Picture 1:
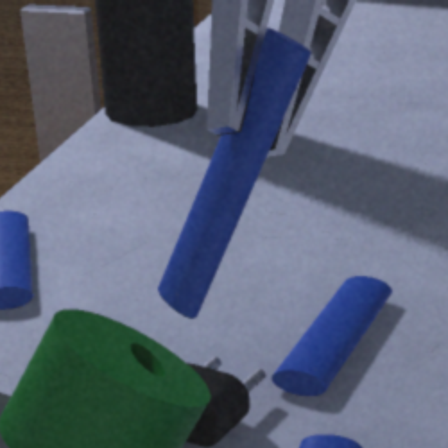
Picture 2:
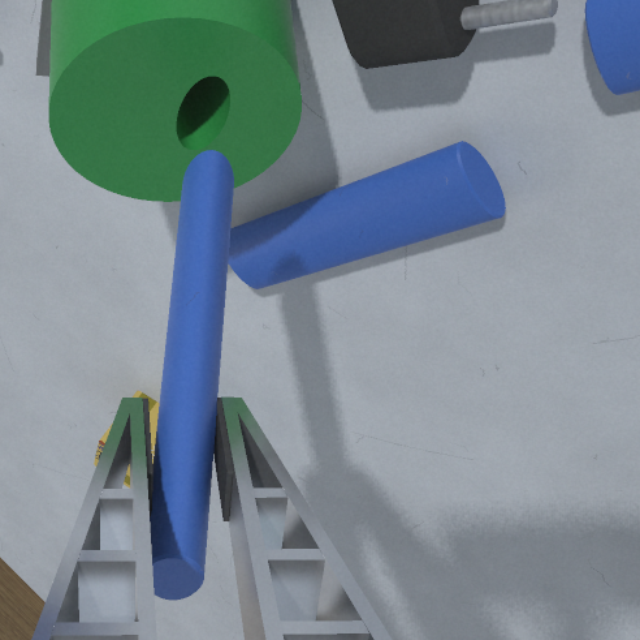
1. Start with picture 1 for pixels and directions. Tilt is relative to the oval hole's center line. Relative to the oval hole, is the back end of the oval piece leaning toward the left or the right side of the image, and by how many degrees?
Toward the left side, 6 degrees
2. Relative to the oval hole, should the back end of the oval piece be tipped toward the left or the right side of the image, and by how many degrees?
Toward the right side, 6 degrees
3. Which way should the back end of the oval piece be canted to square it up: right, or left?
It should be canted right.
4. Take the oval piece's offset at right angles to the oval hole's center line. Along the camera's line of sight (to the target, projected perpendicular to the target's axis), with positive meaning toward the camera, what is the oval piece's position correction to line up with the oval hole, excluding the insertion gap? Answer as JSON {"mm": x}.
{"mm": 1}
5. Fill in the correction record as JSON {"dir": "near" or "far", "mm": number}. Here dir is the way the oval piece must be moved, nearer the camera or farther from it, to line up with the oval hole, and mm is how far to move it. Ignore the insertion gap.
{"dir": "near", "mm": 1}
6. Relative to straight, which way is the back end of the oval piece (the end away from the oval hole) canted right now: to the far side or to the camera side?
Camera side
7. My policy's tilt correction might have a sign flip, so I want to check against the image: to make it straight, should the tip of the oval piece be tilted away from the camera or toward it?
The tip should be tilted toward the camera.
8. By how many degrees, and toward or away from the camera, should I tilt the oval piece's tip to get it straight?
3 degrees, toward the camera.
